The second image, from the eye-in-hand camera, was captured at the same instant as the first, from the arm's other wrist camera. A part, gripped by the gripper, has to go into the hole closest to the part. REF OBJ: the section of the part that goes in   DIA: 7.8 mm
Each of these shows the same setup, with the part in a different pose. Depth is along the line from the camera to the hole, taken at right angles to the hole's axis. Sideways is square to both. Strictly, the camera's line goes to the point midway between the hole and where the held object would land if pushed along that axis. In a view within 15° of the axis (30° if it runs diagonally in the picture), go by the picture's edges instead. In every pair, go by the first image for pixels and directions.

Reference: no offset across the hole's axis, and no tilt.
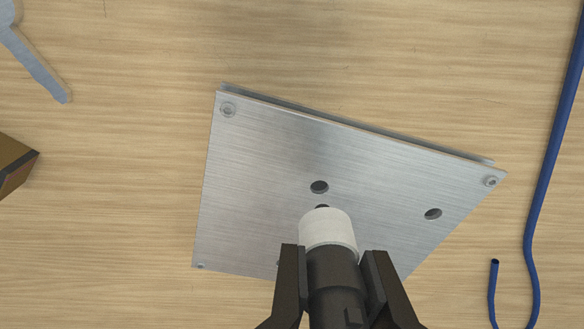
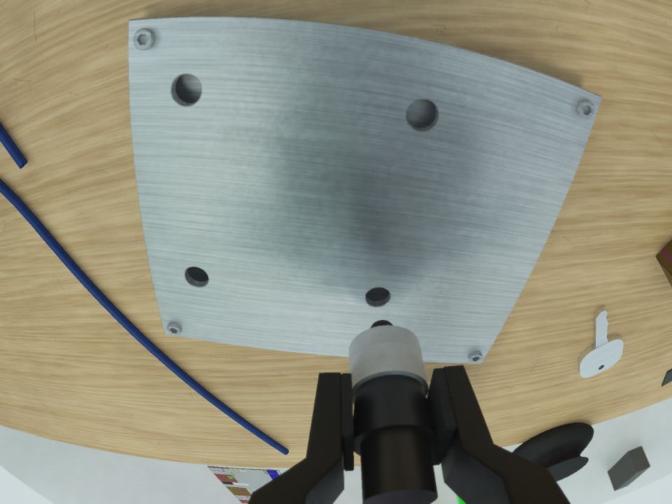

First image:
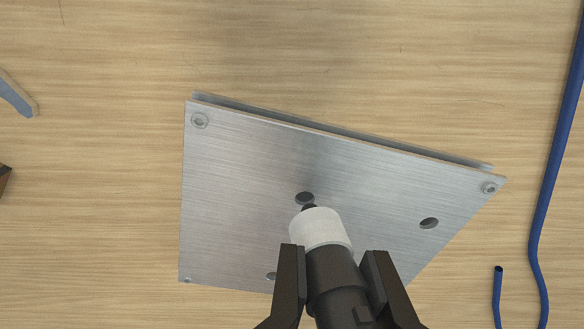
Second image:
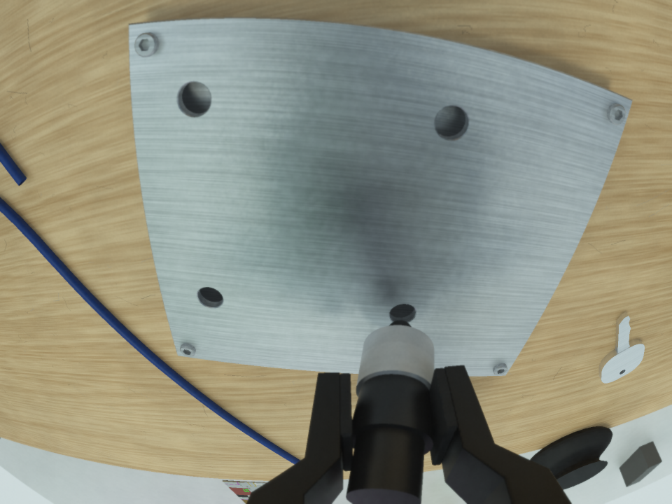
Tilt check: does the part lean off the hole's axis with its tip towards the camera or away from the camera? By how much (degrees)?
Towards, 2°
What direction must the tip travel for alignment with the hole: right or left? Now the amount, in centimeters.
Left, 0.1 cm
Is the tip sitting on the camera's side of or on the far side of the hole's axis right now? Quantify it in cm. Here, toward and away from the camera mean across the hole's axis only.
0.0 cm
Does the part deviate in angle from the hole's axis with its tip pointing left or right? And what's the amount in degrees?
Left, 10°
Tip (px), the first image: [309, 208]
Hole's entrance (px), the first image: [304, 199]

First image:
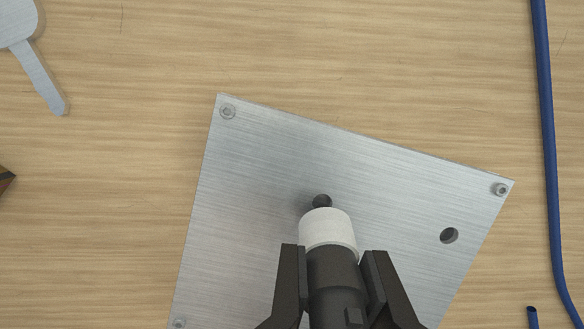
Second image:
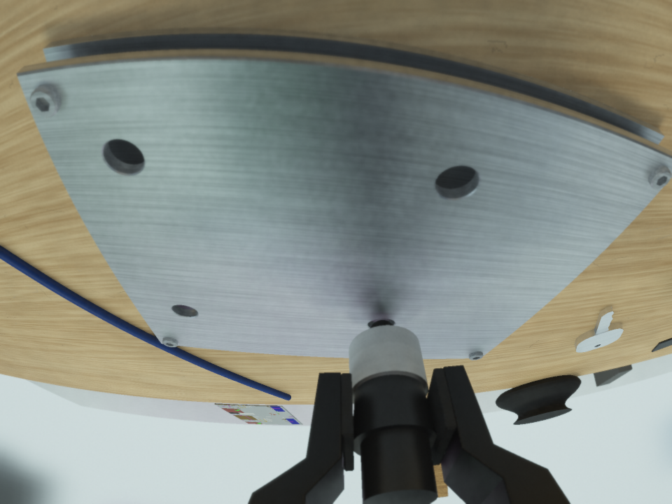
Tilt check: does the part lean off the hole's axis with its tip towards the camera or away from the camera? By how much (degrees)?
Towards, 18°
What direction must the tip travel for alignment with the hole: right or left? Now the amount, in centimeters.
Right, 0.1 cm
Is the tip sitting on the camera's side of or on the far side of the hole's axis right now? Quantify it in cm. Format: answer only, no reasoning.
Far side, 0.2 cm
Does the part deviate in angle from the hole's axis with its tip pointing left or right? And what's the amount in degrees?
Right, 9°
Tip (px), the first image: [322, 209]
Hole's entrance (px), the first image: [322, 203]

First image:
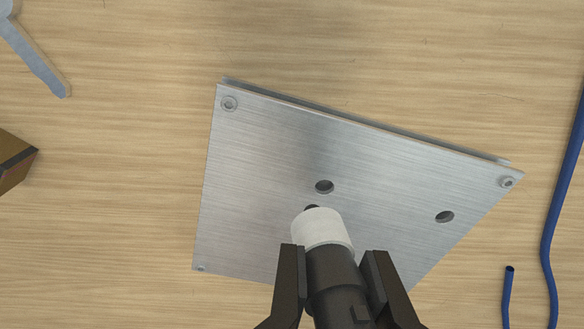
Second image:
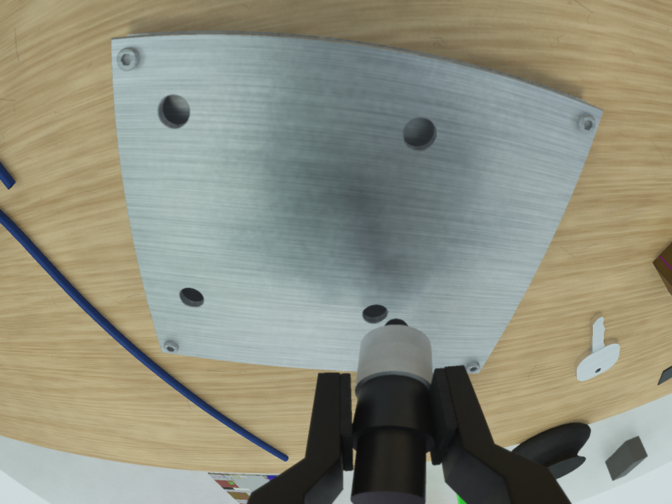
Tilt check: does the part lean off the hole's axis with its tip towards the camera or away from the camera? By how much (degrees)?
Towards, 2°
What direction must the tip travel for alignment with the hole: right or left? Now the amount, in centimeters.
Right, 0.6 cm
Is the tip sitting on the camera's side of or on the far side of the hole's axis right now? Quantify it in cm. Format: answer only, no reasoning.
Far side, 0.3 cm
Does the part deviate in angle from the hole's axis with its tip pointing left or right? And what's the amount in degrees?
Left, 9°
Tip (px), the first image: [311, 209]
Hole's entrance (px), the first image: [324, 187]

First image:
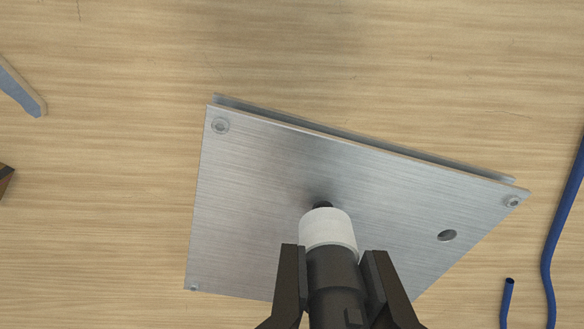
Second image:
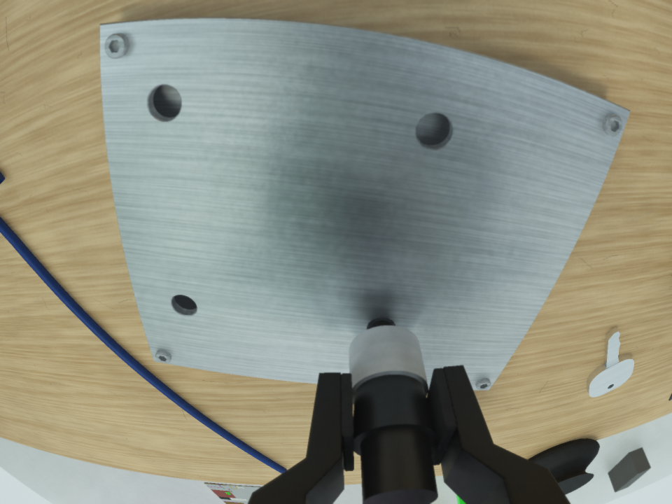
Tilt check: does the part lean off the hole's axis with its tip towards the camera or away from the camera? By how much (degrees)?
0°
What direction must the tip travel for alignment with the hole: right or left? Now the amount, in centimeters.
0.0 cm
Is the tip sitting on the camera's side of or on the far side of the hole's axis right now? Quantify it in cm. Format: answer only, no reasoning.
0.0 cm
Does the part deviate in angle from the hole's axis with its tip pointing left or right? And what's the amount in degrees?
0°
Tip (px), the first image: [322, 209]
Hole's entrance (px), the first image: [322, 208]
